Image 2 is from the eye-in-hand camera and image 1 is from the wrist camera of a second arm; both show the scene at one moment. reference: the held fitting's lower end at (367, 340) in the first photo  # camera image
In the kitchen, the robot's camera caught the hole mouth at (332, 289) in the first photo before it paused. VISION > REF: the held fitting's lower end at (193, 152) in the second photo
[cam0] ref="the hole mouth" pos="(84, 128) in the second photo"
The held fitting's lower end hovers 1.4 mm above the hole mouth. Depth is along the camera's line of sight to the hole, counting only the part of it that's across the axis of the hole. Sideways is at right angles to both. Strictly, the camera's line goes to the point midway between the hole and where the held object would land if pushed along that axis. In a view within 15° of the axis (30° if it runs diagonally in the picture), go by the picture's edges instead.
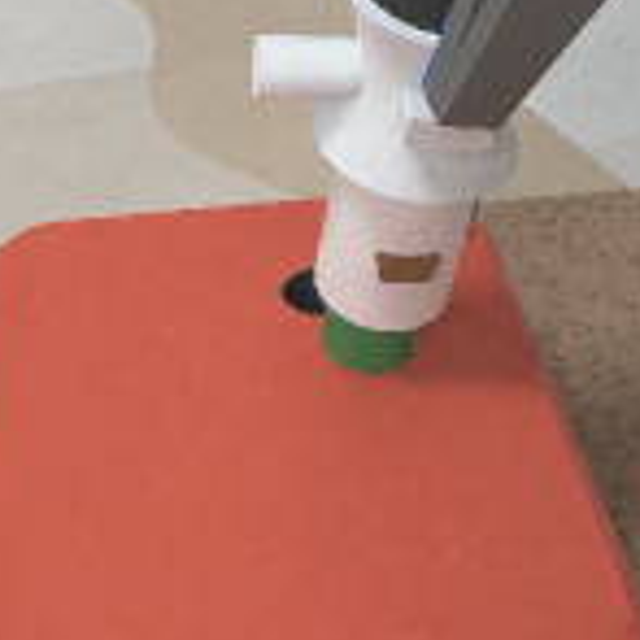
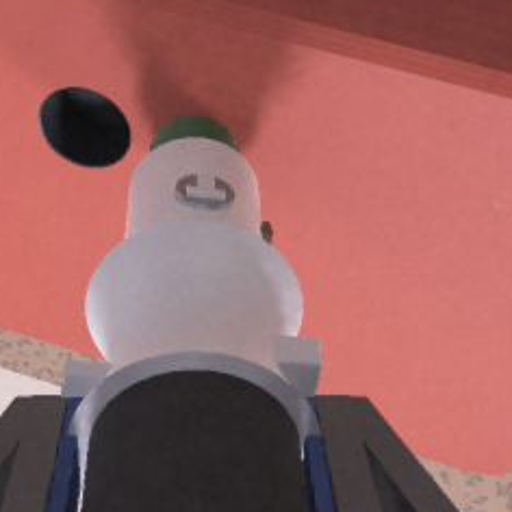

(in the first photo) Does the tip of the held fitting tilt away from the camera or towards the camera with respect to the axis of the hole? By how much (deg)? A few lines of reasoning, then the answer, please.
If it were straight, the held fitting would be seen about 57° from end-on
It's seen about 45° from end-on
Its rear end leans 57 - 45 = 12° towards the camera, so its tip points away from the camera
Answer: away, 12 deg
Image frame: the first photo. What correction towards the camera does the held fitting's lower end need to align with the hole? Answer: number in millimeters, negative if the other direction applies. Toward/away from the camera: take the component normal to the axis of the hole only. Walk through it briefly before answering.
The first photo: tip at (367, 340), hole at (332, 289)
The second photo: tip at (193, 152), hole at (84, 128)
Let g be the gap along the axis, d the offset away from the first photo's camera, and s the offset to the right in the first photo
s ≈ 3.3 mm
In the first photo it looks -5.1 mm out along the axis: 0.86 g + 0.51 d - 0.01 s = -5.1
In the second photo it looks 11.0 mm across the axis (right is positive): -0.97 d - 0.23 s = 11.0
Solving: g = 1.3 mm, d = -12.1 mm
Answer: -12.1
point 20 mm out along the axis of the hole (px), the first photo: (327, 113)
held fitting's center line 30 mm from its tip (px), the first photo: (425, 95)
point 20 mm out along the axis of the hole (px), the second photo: (11, 250)
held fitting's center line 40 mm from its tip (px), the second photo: (194, 436)
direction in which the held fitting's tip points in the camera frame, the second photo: [0.00, -0.44, 0.90]
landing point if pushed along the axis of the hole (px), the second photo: (197, 145)
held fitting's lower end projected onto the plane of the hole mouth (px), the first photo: (368, 353)
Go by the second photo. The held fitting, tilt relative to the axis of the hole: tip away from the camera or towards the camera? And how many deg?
away, 12 deg
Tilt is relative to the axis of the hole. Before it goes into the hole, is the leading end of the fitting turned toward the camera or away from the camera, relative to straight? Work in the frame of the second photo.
away
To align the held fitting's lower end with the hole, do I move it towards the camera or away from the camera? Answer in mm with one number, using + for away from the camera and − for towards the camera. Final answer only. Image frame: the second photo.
5.2
